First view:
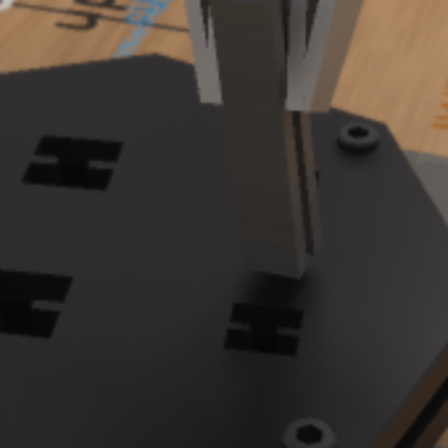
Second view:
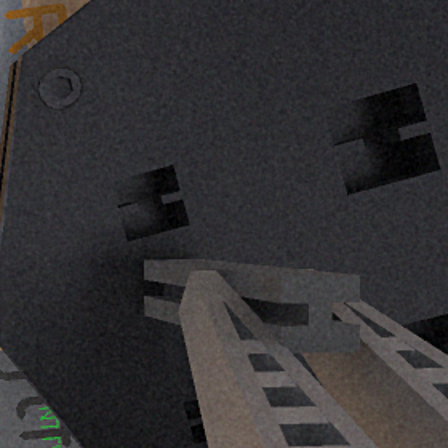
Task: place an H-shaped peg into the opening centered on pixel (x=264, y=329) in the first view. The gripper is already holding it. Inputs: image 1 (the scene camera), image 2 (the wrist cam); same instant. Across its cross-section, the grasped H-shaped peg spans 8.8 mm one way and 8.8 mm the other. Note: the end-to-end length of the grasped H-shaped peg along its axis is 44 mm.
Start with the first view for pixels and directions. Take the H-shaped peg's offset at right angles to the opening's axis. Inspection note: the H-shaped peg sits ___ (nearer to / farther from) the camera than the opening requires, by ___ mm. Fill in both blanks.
Farther from, 13.2 mm
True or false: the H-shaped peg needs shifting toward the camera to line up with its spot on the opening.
True
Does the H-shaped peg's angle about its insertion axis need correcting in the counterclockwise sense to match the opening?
Yes.
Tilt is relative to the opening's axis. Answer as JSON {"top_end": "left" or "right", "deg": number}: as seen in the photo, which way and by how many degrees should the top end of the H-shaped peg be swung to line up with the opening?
{"top_end": "right", "deg": 5.3}
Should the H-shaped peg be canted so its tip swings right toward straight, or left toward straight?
Left
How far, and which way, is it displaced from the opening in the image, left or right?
2.6 mm right
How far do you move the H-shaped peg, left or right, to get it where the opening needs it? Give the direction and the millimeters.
2.6 mm left
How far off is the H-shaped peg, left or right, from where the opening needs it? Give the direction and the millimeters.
2.6 mm right
